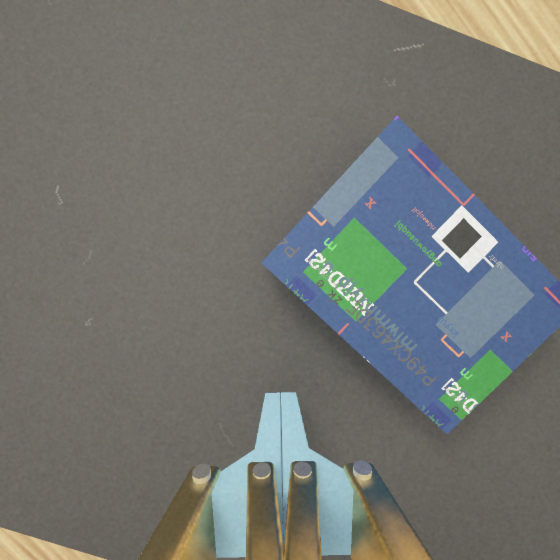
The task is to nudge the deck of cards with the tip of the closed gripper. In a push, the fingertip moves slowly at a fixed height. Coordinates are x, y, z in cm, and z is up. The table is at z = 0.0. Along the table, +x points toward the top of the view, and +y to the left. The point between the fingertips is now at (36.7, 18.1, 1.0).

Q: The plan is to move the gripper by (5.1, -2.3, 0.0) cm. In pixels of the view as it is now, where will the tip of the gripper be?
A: (344, 285)

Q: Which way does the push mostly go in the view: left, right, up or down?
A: up

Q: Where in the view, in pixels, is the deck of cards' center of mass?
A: (411, 281)

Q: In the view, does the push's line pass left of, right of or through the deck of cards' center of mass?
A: Left of it

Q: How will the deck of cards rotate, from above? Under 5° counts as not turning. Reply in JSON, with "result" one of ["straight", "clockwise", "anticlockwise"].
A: {"result": "clockwise"}

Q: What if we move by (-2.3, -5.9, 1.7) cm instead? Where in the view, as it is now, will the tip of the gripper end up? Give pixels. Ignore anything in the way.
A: (454, 507)
